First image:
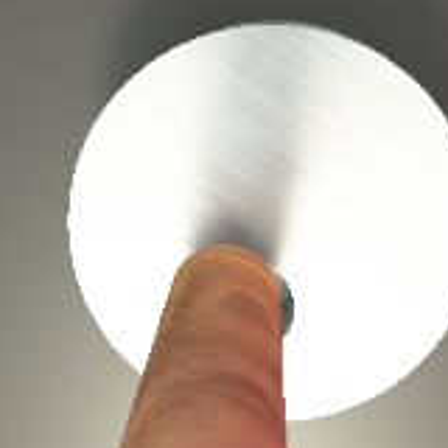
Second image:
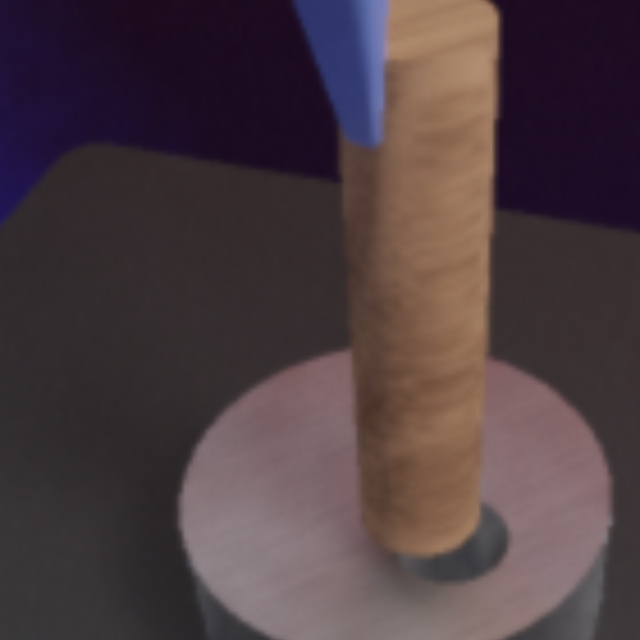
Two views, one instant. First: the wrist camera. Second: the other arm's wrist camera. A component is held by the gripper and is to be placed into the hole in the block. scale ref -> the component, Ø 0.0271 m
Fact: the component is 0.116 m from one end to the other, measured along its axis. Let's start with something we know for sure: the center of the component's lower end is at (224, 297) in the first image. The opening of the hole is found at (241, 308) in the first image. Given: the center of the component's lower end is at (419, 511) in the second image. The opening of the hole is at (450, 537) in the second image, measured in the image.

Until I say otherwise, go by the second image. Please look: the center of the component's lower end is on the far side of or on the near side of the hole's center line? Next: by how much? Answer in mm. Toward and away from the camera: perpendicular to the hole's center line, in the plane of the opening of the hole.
0 mm

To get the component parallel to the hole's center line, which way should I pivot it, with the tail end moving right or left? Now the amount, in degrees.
left, 1°

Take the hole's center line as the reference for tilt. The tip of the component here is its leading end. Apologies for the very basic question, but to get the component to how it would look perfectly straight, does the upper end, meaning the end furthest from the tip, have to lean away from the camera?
No

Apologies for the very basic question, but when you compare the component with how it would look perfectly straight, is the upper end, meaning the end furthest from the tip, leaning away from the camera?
Yes
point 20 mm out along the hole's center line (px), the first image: (236, 336)
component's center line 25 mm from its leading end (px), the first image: (219, 335)
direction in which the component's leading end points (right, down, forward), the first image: [-0.06, -0.23, 0.97]
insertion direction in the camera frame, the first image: [-0.02, -0.22, 0.97]
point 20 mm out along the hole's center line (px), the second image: (449, 478)
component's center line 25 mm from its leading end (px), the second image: (419, 430)
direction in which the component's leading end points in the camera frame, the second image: [0.04, 0.67, 0.74]
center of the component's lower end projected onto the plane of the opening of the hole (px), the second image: (420, 538)
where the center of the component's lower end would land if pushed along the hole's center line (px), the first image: (227, 285)
